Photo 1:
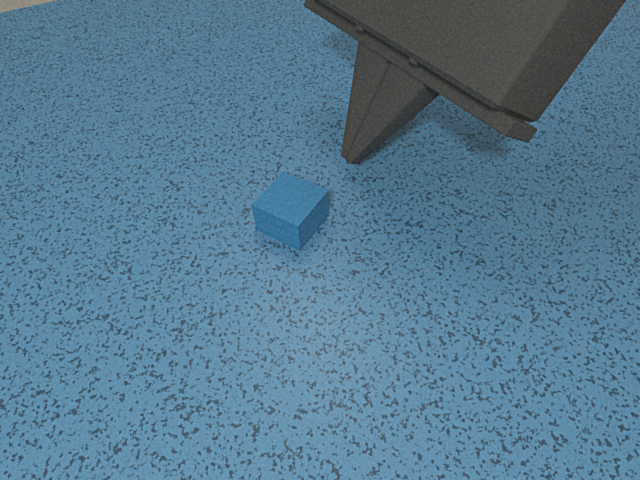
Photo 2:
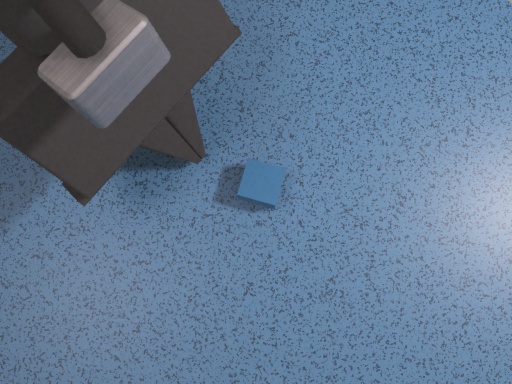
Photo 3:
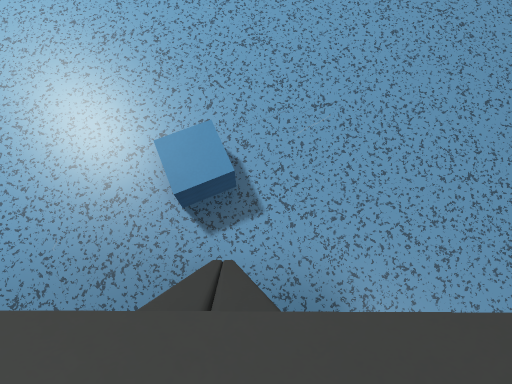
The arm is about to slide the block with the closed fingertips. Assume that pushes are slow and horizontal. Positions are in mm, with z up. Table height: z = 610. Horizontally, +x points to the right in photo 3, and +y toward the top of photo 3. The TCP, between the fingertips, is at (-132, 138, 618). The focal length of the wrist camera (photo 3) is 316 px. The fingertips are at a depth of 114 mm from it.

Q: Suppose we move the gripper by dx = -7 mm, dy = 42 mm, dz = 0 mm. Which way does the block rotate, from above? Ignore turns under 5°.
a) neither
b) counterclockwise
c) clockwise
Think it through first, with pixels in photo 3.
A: The push goes from (223, 267) to (209, 161).
In photo 3, it goes mostly up.
The center of mass is at (196, 164).
The push's line passes right of the center of mass.
Pushing up, right of the center of mass, turns it counterclockwise.
Answer: b
